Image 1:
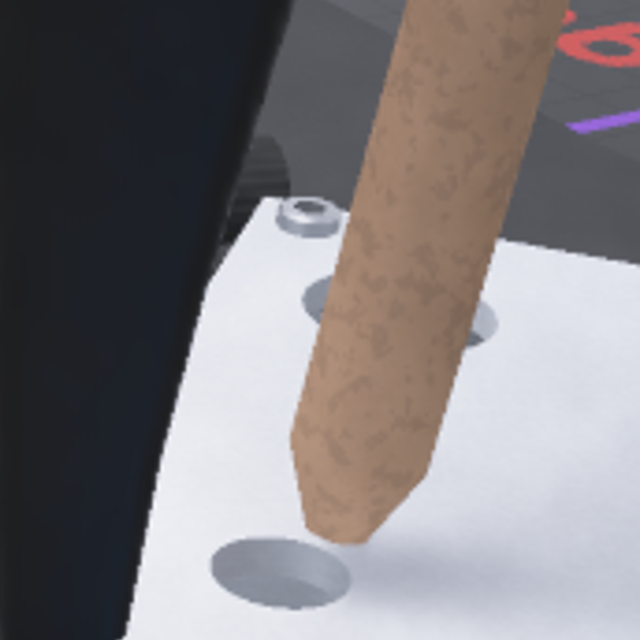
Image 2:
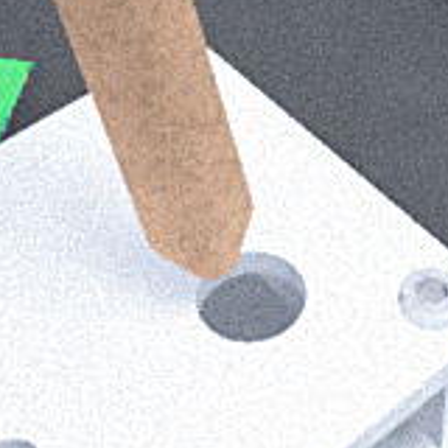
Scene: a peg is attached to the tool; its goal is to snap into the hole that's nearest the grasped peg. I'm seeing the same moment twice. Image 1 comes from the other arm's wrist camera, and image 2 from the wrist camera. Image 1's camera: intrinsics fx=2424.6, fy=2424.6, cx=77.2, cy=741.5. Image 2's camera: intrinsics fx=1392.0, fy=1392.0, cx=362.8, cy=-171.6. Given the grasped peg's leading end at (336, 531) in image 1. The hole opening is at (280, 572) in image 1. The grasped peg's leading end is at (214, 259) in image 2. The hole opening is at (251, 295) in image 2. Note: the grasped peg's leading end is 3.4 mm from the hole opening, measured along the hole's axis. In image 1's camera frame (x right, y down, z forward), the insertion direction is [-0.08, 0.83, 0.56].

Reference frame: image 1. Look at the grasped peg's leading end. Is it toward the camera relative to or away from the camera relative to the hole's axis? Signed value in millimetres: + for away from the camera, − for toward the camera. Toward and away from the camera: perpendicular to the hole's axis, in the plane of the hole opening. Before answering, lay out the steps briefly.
Image 1: bottom at (336, 531), hole at (280, 572)
Image 2: bottom at (214, 259), hole at (251, 295)
Let g be the gap along the axis, d the offset away from image 1's camera, and s the offset to the right in image 1
s ≈ 3.6 mm
In image 1 it looks 3.5 mm out along the axis: 0.87 g + 0.49 d - 0.01 s = 3.5
In image 2 it looks 3.6 mm out along the axis: 0.62 g - 0.53 d + 0.58 s = 3.6
Solving: g = 3.4 mm, d = 1.1 mm
Answer: 1.1
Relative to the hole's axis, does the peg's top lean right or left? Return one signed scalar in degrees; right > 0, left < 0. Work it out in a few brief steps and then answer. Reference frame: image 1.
Bottom at (336, 531)
30 mm back along its center line: (450, 132)
If it were straight, that would be at (399, 138)
The difference has a component of 50.3 px right
At about 14.94 px/mm, that's 50.3 / 14.94 = 3.4 mm
Its top leans asin(3.4 / 30) = 7° that way, so its bottom points left
Answer: 7
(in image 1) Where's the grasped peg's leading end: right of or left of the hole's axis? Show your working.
Bottom at (336, 531), hole at (280, 572)
Gap along the axis ≈ 3.4 mm
Pushed straight in, it lands at (329, 571)
Its miss has a component of 48.6 px right
Scale that way ≈ 13.52 px/mm
Offset = 48.6 / 13.52 = 3.6 mm
Answer: Right
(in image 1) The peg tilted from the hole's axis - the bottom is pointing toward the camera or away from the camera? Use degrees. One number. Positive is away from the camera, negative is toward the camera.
-7
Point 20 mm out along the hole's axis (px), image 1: (317, 323)
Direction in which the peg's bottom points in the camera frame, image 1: [-0.21, 0.86, 0.46]
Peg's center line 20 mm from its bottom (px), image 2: (162, 110)
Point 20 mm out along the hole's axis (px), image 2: (241, 145)
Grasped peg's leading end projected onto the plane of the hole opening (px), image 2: (216, 282)
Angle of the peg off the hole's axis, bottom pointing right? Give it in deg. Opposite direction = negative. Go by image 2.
9
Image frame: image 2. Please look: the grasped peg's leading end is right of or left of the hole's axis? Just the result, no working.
Left
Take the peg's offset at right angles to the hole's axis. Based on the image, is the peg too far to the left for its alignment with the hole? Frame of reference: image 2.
Yes
